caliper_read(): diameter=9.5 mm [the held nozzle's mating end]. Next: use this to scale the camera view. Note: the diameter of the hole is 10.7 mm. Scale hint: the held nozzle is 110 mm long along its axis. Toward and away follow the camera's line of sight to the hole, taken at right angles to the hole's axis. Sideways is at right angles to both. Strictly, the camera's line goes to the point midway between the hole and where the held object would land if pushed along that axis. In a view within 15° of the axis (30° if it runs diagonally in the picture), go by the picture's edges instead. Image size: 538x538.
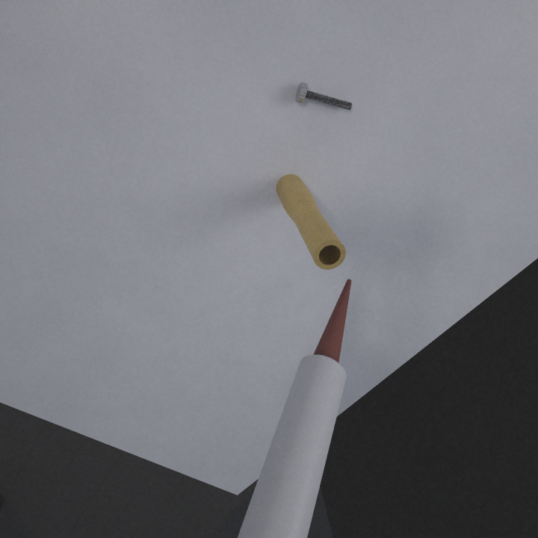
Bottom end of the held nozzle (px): [349, 280]
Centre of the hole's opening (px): [329, 255]
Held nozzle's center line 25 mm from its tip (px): [335, 326]
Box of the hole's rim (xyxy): [318, 245, 340, 264]
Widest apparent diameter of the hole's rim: 22 px
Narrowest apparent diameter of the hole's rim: 19 px
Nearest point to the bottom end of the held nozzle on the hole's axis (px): [348, 286]
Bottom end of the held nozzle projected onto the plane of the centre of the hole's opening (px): [330, 250]
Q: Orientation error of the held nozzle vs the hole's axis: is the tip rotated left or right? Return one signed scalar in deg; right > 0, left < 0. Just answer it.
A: +30.9
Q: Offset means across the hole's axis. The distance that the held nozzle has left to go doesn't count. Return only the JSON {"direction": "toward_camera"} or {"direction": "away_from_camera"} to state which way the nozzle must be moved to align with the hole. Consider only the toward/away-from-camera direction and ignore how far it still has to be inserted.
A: {"direction": "away_from_camera"}
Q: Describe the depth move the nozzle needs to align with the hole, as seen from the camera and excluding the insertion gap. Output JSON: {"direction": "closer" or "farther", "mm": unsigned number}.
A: {"direction": "farther", "mm": 2.3}
